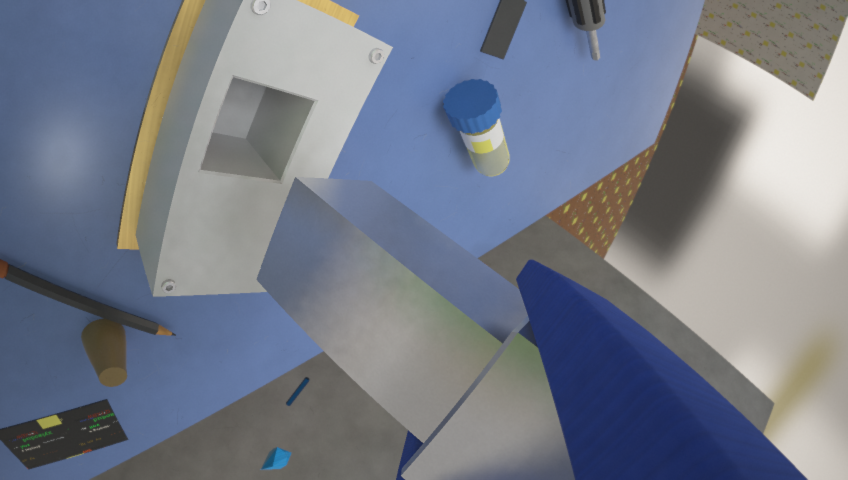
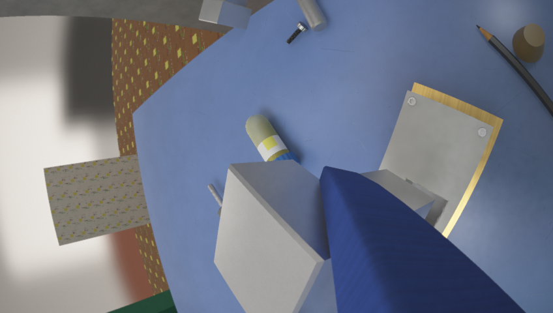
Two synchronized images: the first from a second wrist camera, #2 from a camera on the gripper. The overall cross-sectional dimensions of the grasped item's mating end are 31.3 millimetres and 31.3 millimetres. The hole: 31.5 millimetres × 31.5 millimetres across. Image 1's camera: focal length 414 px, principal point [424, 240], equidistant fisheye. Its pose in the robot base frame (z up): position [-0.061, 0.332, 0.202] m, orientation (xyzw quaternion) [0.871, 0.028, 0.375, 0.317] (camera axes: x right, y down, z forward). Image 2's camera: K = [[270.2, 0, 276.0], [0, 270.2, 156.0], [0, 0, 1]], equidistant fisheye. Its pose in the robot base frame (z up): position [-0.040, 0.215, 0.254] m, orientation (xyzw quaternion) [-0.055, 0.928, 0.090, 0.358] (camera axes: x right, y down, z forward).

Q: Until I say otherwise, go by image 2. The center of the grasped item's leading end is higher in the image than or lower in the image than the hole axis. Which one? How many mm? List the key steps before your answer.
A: Tip at [398, 209], hole at [416, 210]
Gap along the axis ≈ 36.9 mm
Pushed straight in, it lands at [415, 192]
Its miss has a component of 18.1 px up in the image
Scale that way ≈ 1.49 px/mm
Offset = 18.1 / 1.49 = 12.1 mm
Final answer: 12.1 mm higher
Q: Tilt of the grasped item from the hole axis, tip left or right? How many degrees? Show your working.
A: Tip at [398, 209]
50 mm back along its center line: [337, 234]
If it were straight, that would be at [357, 248]
The difference has a component of 22.9 px left
At about 2.41 px/mm, that's 22.9 / 2.41 = 9.5 mm
Its back end leans asin(9.5 / 50) = 11° that way, so its tip points right
Final answer: 11° right
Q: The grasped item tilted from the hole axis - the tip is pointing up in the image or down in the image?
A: down
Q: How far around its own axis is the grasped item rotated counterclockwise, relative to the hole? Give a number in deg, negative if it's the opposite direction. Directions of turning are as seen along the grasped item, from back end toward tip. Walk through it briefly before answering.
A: Across its tip, its midline runs from [378, 195] to [420, 224]
Matched to the hole, that would run from [378, 195] to [420, 224]
So it's rolled about 0°
Final answer: 0
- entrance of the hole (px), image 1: [258, 134]
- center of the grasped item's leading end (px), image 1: [312, 225]
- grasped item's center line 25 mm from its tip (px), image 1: [374, 279]
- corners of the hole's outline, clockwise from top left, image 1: [233, 77], [315, 101], [281, 181], [201, 170]
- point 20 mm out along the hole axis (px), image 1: [282, 161]
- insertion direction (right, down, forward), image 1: [-0.63, -0.57, 0.52]
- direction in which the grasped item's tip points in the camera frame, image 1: [-0.75, -0.56, 0.35]
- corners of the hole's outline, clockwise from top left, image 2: [406, 178], [448, 201], [425, 241], [387, 218]
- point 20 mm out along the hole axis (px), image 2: [408, 221]
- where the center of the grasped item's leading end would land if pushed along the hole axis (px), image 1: [264, 165]
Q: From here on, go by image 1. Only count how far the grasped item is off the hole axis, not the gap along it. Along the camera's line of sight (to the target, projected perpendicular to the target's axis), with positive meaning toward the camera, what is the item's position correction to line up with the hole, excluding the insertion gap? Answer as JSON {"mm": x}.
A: {"mm": 11.3}
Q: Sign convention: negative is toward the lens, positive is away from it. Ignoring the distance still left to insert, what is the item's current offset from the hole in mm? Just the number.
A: 11.3
